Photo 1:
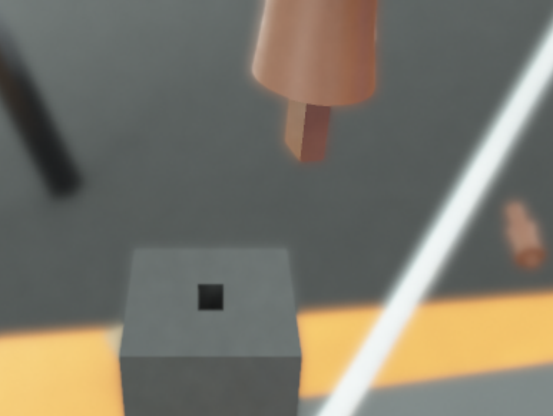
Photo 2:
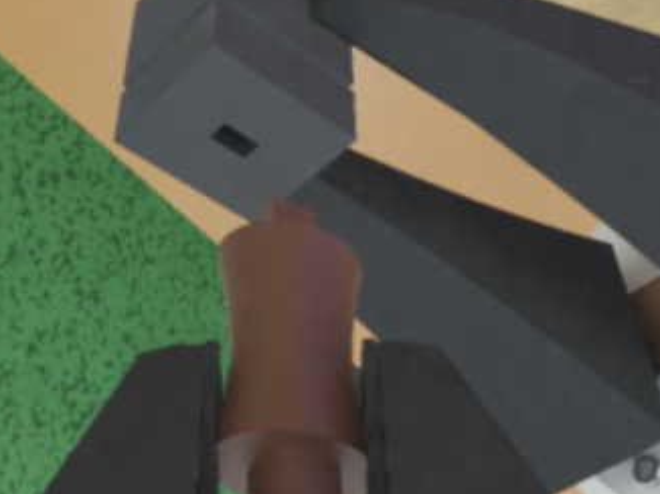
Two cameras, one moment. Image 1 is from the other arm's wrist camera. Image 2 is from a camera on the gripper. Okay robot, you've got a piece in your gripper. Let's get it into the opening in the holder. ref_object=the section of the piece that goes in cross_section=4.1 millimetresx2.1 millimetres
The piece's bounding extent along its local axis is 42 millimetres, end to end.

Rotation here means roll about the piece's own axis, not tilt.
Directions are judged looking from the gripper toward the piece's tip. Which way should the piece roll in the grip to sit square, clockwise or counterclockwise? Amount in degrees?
Counterclockwise, 27°
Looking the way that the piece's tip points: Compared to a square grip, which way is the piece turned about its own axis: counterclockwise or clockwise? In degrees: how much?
Clockwise, 27°
